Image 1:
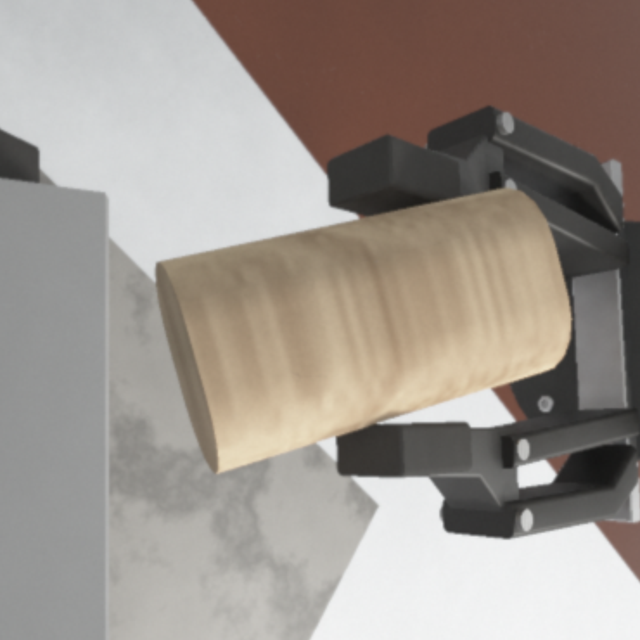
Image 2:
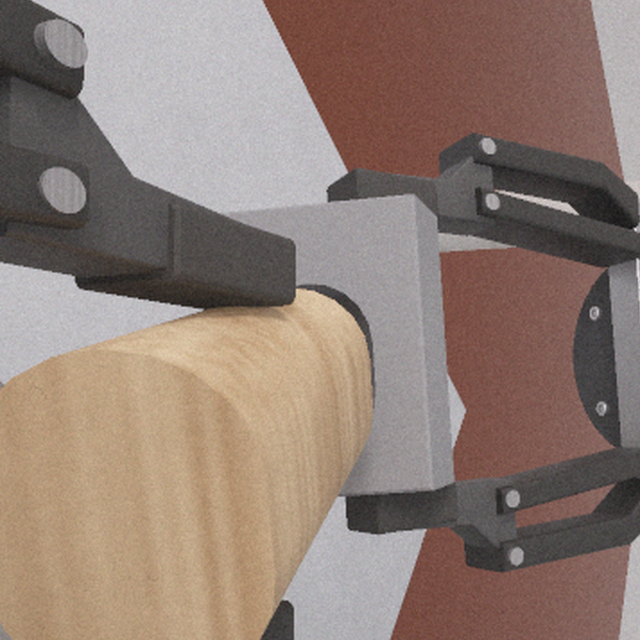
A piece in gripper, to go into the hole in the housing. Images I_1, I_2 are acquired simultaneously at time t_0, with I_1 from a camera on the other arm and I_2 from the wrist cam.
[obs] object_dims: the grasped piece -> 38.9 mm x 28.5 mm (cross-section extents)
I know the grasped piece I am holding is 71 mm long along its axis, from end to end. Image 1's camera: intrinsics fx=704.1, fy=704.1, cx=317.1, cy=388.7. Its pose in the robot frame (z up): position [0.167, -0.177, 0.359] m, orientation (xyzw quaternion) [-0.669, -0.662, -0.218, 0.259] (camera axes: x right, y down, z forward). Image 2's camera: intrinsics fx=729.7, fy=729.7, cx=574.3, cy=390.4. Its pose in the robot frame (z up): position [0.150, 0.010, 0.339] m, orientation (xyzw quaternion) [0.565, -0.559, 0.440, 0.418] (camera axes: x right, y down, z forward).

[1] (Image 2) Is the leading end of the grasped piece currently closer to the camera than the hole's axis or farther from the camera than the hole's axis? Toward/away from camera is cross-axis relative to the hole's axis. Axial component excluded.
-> closer

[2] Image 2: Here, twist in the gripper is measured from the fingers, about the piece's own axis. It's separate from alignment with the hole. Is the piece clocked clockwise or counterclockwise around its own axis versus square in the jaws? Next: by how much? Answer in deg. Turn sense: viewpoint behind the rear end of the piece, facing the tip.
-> 1 degree counterclockwise

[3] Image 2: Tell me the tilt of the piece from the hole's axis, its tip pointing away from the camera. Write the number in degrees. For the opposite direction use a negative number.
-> 13

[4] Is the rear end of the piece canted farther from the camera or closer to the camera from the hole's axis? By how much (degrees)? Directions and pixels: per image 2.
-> 13 degrees closer

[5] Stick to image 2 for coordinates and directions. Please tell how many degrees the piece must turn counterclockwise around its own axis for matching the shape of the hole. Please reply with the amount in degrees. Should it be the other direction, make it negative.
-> 4

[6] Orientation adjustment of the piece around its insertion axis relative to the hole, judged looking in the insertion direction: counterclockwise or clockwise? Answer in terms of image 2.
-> counterclockwise
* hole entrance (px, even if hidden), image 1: (76, 393)
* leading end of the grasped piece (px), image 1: (185, 369)
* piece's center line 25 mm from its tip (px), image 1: (314, 335)
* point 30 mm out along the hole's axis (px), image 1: (238, 392)
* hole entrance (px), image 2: (310, 372)
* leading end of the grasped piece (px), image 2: (297, 386)
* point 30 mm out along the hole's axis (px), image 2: (238, 362)
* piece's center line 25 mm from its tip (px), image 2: (260, 419)
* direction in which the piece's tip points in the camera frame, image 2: [-0.12, -0.22, 0.97]
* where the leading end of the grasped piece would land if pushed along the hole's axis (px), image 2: (334, 389)
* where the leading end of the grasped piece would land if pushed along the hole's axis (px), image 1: (82, 367)
